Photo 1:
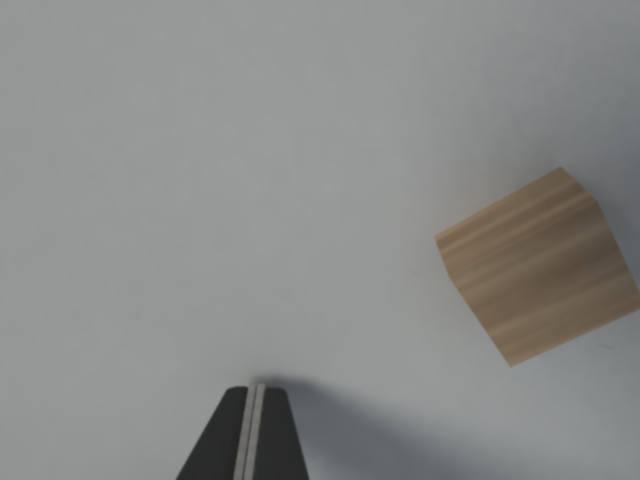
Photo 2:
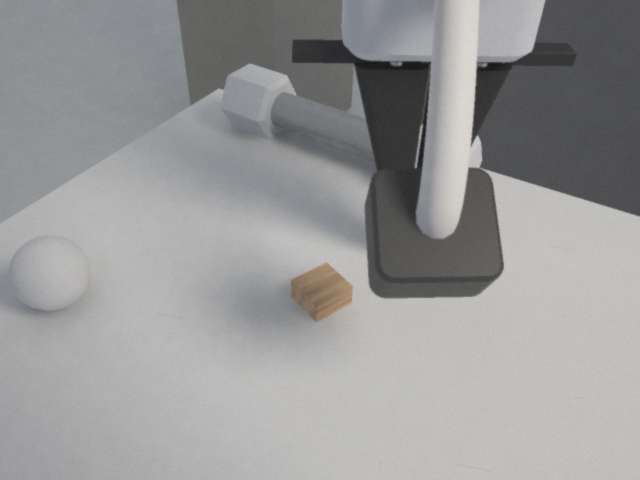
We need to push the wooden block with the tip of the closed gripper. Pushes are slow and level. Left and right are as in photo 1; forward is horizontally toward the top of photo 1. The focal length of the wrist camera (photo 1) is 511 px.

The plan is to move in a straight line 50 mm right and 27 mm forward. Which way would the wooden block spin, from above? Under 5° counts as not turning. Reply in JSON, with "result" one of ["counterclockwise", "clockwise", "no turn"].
{"result": "counterclockwise"}

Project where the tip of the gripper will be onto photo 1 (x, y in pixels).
(551, 287)

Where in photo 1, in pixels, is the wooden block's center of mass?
(534, 269)
